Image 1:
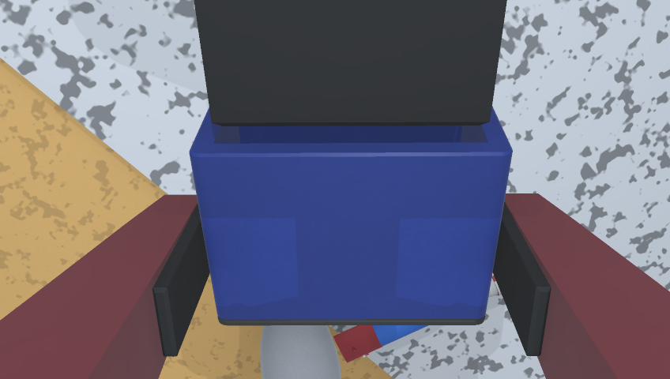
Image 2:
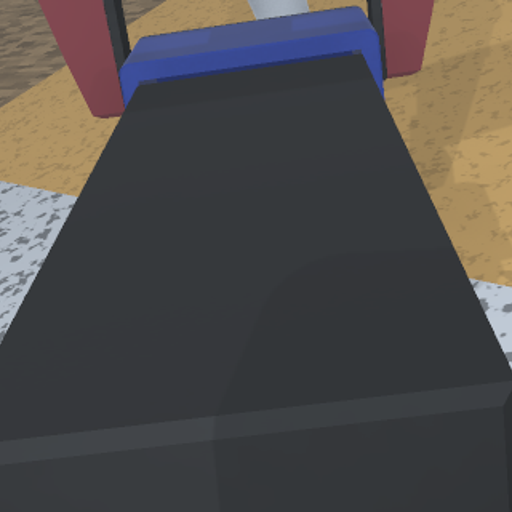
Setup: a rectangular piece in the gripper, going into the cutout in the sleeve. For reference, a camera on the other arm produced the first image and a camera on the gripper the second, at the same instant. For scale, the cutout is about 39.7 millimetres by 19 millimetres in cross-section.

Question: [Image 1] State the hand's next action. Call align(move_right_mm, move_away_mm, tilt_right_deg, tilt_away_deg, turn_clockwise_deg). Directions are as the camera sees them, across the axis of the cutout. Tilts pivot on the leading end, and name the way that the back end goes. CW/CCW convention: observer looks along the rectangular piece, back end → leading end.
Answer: align(0.0, -0.1, 0, 0, 0)
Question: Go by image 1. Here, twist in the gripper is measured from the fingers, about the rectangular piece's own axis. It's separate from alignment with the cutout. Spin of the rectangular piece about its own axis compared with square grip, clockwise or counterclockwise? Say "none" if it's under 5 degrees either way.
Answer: Counterclockwise
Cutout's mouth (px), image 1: (350, 113)
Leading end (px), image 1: (350, 101)
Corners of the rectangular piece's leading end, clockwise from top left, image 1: (239, 80), (461, 80), (478, 125), (222, 126)
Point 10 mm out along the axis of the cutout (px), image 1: (350, 52)
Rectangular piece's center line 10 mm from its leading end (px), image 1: (350, 39)
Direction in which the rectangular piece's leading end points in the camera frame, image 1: [0.01, 0.84, 0.55]
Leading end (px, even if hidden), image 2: (256, 121)
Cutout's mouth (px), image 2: (256, 118)
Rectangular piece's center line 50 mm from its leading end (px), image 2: (254, 195)
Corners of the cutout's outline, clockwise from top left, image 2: (138, 81), (361, 49), (372, 155), (156, 185)
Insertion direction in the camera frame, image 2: [0.03, -0.40, 0.92]
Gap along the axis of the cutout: 0.20 cm
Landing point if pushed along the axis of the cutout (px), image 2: (256, 119)
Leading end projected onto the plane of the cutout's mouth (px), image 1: (350, 113)
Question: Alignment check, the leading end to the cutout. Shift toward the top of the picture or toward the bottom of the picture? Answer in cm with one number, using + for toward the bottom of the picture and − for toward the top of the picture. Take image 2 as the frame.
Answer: -0.01
